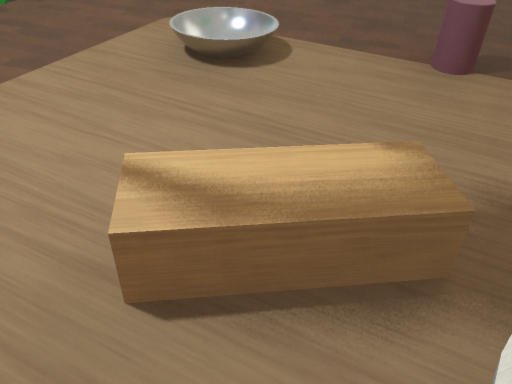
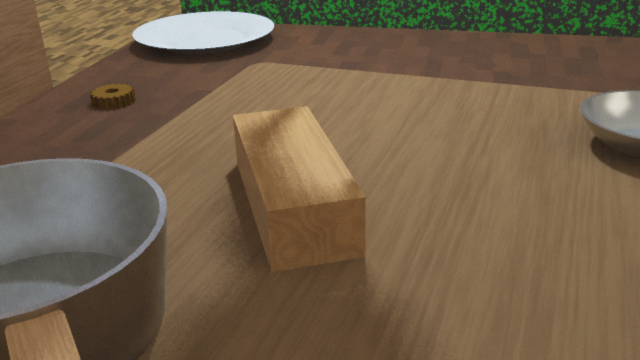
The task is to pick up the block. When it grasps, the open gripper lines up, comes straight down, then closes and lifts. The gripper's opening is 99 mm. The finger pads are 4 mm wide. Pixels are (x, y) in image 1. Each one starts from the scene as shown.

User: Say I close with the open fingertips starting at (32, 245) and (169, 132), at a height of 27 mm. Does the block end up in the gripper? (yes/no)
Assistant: no

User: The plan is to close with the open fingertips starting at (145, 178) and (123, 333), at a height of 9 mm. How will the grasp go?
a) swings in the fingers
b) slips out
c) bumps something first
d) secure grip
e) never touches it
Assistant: d

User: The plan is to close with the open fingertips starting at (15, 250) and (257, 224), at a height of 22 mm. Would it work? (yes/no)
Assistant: no

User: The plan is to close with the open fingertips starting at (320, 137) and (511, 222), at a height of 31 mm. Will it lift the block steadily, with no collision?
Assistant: No

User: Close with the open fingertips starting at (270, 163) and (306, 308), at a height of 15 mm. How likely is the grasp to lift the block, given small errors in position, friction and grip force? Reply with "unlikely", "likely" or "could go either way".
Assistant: likely

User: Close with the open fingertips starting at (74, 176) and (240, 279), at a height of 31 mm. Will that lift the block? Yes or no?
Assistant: No
